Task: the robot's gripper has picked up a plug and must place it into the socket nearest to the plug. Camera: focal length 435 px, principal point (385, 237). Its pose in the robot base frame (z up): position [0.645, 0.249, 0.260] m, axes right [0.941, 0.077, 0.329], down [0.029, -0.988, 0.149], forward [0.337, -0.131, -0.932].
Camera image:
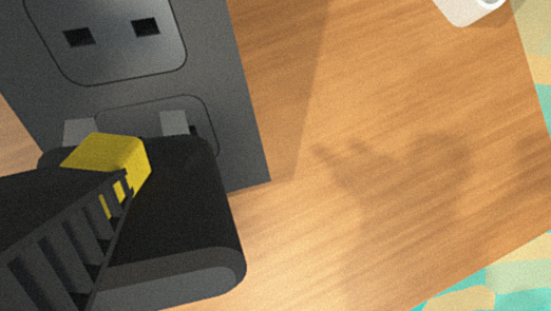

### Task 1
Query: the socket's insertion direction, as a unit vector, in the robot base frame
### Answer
[-0.19, 0.56, -0.81]
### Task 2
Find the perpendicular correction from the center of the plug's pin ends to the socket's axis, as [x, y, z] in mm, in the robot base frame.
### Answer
[-2.7, -1.0, 0.0]
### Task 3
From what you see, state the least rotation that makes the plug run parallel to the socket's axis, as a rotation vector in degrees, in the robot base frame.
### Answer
[0, 0, 0]
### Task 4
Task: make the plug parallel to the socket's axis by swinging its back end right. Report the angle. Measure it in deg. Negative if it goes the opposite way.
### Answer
0
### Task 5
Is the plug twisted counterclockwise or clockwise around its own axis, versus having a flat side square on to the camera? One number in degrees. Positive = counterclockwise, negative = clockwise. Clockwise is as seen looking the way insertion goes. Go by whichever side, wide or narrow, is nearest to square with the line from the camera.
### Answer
10
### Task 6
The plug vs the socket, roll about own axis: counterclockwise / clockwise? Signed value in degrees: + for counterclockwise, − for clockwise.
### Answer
-8
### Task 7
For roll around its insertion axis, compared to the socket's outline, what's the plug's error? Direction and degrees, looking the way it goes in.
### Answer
Clockwise 8°
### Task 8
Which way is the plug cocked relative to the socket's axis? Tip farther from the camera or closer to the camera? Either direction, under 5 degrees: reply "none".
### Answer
none
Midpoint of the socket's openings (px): (113, 32)
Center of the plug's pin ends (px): (129, 120)
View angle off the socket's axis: 21 degrees
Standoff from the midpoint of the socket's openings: 63.9 mm
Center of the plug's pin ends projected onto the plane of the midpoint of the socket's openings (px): (121, 31)
